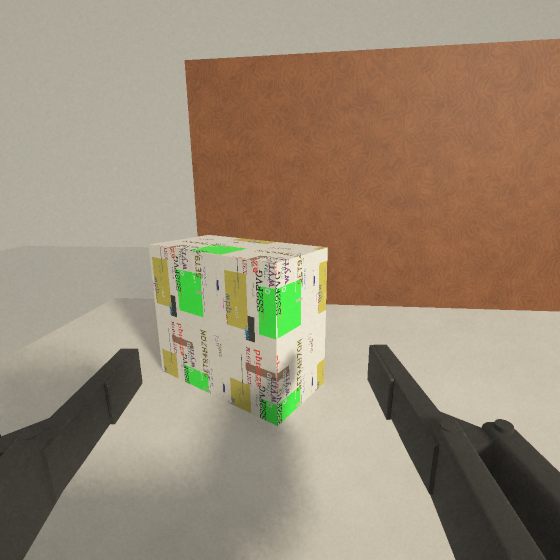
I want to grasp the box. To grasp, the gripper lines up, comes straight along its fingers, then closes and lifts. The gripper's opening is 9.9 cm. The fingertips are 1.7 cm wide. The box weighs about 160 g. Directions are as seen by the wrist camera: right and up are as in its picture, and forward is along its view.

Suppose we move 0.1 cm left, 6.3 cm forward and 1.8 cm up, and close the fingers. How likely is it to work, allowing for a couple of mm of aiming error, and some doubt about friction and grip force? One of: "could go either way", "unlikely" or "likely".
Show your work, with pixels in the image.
Open fingertips: [180, 312] and [340, 309]
Their height above the table: 6.3 cm
Way in: clear.
The fingers overlap it by 2.6 cm from their tips.
They meet a corner or a slope.
That's too steep for friction to hold.
Answer: unlikely
